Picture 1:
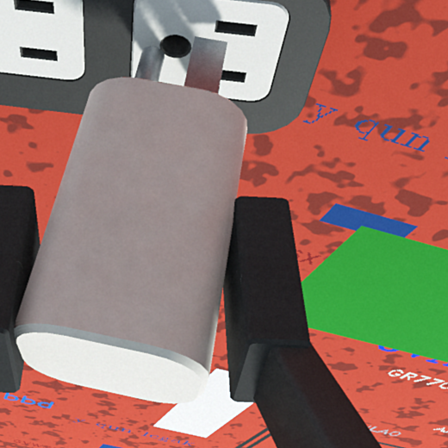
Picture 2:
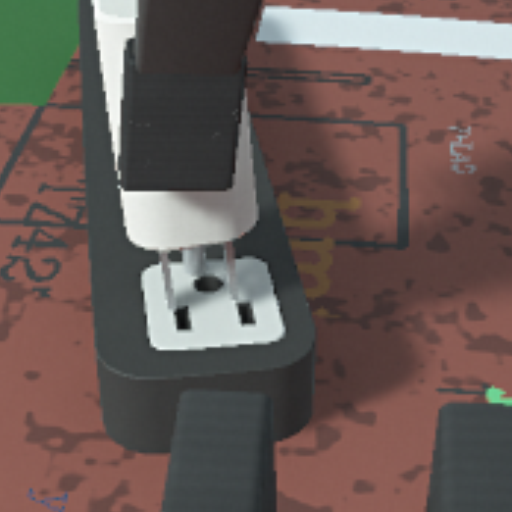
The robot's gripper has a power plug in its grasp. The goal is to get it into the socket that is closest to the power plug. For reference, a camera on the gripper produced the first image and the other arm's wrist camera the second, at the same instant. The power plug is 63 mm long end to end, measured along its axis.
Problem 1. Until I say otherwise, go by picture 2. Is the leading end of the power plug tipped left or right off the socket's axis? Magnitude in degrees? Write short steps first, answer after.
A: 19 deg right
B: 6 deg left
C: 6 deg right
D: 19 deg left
Leading end at (199, 285)
20 mm back along its center line: (187, 198)
If it were straight, that would be at (197, 202)
The difference has a component of 10.0 px left
At about 5.12 px/mm, that's 10.0 / 5.12 = 2.0 mm
Its rear end leans asin(2.0 / 20) = 6° that way, so its leading end points right
=> C
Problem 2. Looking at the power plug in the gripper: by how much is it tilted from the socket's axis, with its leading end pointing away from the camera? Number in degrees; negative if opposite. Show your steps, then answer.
If it were straight, the power plug would be seen about 54° from end-on
It's seen about 59° from end-on
Its rear end leans 59 - 54 = 5° away from the camera, so its leading end points towards the camera
=> -5
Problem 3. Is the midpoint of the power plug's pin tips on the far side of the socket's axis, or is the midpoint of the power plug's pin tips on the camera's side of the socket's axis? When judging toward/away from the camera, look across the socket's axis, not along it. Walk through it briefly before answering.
Picture 2: leading end at (199, 285), socket at (211, 300)
Picture 1: leading end at (182, 57), socket at (205, 49)
Let g be the gap along the axis, d the offset away from picture 2's camera, and s the offset to the right in picture 2
s ≈ -2.4 mm
In picture 2 it looks 3.1 mm out along the axis: 0.8 g + 0.6 d = 3.1
In picture 1 it looks -4.3 mm across the axis (right is positive): -0.99 d + 0.16 s = -4.3
Solving: g = 0.9 mm, d = 4.0 mm
=> far side
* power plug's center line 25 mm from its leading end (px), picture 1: (158, 161)
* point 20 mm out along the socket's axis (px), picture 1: (198, 126)
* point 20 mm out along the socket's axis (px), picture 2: (210, 217)
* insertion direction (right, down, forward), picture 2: [-0.07, 0.80, 0.59]
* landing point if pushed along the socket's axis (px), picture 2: (199, 289)
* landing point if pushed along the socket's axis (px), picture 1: (183, 54)
